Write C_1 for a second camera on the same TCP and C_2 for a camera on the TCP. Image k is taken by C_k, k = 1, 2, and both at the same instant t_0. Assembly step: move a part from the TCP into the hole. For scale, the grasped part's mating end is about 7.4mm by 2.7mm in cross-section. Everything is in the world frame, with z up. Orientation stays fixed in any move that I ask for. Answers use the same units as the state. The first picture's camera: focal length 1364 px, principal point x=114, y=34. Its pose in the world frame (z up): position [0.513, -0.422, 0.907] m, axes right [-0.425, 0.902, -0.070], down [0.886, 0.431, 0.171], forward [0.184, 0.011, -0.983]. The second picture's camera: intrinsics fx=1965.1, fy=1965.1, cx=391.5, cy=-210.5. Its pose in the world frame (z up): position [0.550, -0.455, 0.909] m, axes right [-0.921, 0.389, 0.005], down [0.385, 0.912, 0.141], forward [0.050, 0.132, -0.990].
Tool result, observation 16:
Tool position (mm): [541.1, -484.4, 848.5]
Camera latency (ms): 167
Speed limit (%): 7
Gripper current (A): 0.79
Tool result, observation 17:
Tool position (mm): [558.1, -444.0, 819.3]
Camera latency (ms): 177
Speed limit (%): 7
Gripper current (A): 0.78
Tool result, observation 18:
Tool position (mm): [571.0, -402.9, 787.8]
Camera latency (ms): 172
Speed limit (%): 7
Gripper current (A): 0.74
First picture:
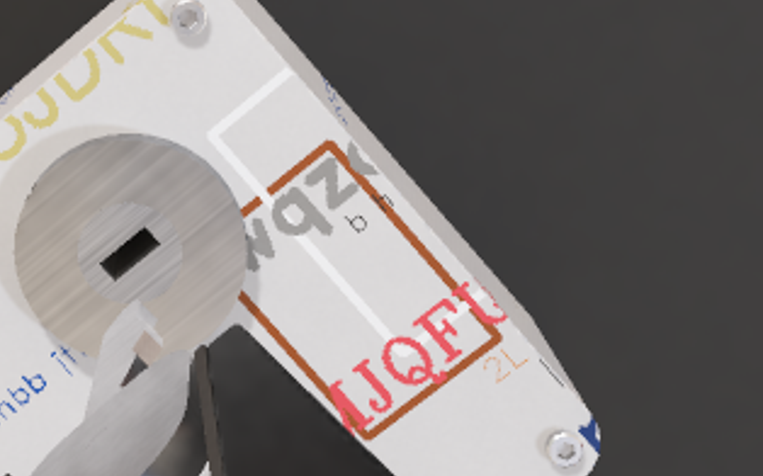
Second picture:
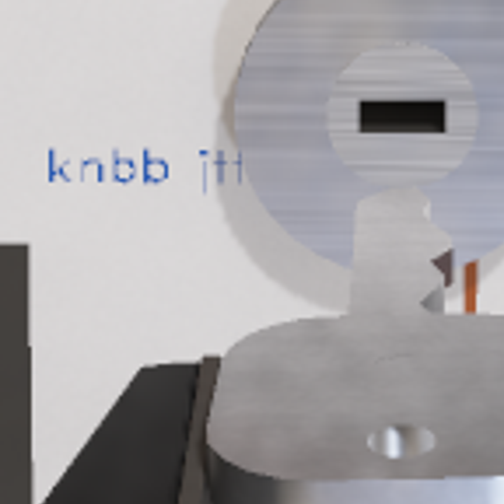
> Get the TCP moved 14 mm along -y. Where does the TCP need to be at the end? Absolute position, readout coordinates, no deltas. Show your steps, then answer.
Now at [571.0, -402.9, 787.8]
Move by [0.0, -14.0, 0.0]
x: 571.0 + 0.0 = 571.0
y: -402.9 - 14.0 = -416.9
z: 787.8 + 0.0 = 787.8
Final answer: [571.0, -416.9, 787.8]
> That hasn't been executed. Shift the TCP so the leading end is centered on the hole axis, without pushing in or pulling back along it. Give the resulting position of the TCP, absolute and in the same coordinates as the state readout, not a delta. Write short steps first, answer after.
Now at [571.0, -402.9, 787.8]
Move by [-1.1, -2.5, 0.0]
x: 571.0 - 1.1 = 569.9
y: -402.9 - 2.5 = -405.4
z: 787.8 + 0.0 = 787.8
Final answer: [569.9, -405.4, 787.8]
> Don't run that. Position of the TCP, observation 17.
[558.1, -444.0, 819.3]
